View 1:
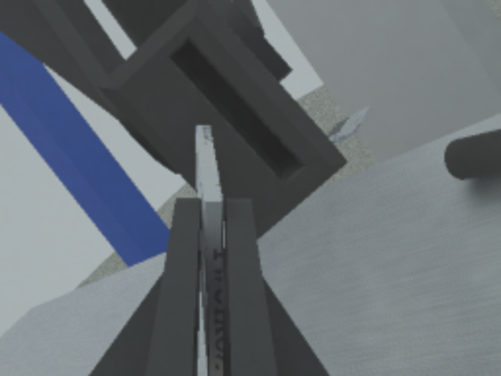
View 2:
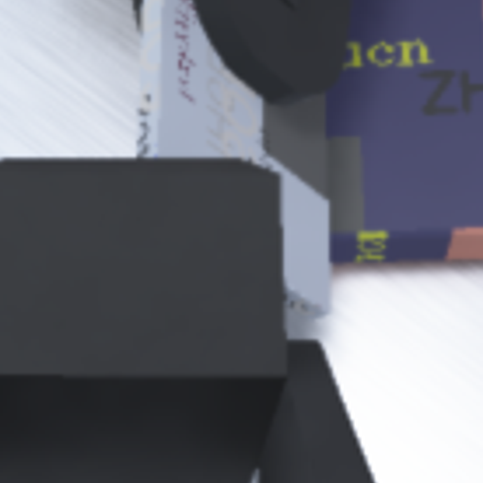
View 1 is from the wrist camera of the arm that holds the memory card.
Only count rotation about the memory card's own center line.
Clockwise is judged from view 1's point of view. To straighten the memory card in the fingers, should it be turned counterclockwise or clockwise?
Clockwise
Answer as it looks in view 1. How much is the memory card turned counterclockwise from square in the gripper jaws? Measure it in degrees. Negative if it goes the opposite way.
2
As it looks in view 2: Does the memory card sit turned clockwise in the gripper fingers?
Yes
